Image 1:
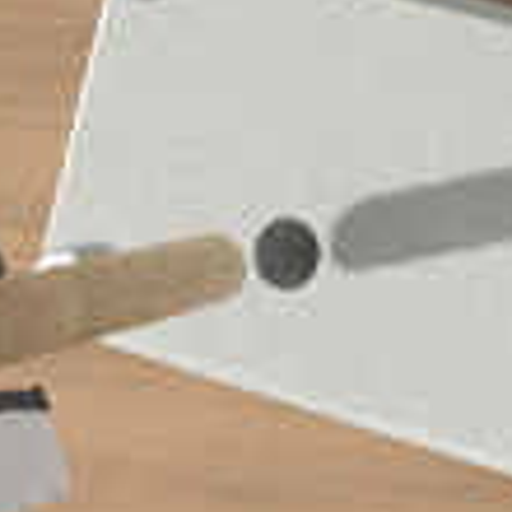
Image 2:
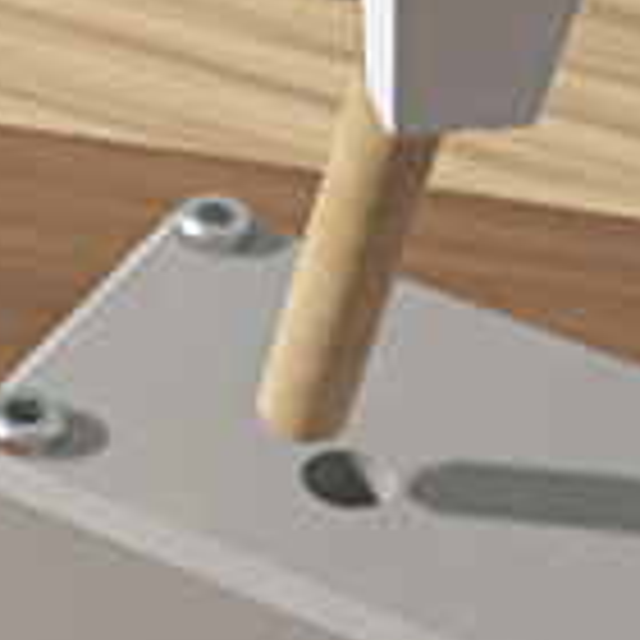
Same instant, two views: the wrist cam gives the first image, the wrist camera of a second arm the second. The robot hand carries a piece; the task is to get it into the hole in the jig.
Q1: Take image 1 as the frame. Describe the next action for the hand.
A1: Tilt the piece's tail end 8° up in the image and 6° away from the camera, pivoting on its leading end. Move the piece 1.8 mm up in the image and 4.2 mm towards the camera. Then slide it straight in.
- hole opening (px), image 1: (286, 253)
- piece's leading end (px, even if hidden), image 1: (216, 267)
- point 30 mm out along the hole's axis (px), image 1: (104, 240)
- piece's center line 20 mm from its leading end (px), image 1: (111, 293)
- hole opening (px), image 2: (347, 479)
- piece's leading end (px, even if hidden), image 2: (301, 417)
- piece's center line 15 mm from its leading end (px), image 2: (345, 276)
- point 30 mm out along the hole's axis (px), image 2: (411, 147)
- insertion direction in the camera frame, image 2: [-0.09, 0.75, 0.66]
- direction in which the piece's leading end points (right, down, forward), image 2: [-0.15, 0.62, 0.77]
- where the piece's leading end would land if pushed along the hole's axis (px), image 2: (290, 479)
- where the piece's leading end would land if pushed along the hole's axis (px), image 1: (249, 268)
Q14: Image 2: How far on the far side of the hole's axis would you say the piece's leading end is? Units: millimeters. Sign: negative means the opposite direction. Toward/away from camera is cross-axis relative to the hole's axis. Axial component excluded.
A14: -1.3
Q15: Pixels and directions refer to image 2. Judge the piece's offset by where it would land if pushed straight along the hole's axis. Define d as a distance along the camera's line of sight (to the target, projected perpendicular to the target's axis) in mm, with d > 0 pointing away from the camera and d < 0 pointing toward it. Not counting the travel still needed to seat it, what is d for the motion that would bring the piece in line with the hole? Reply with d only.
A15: 1.3
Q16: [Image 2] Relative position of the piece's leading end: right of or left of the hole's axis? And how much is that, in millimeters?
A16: 4.4 mm left
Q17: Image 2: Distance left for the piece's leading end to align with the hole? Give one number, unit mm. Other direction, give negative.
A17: -4.4
